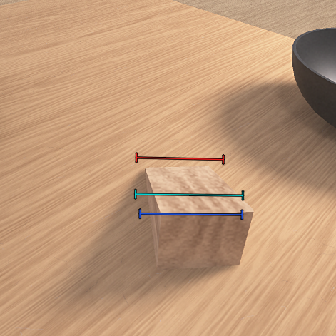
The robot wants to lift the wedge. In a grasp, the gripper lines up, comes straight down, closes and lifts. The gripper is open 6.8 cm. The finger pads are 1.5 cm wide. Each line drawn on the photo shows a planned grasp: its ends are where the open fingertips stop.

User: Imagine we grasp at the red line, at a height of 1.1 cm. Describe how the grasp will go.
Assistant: The fingers miss it, and close on air.
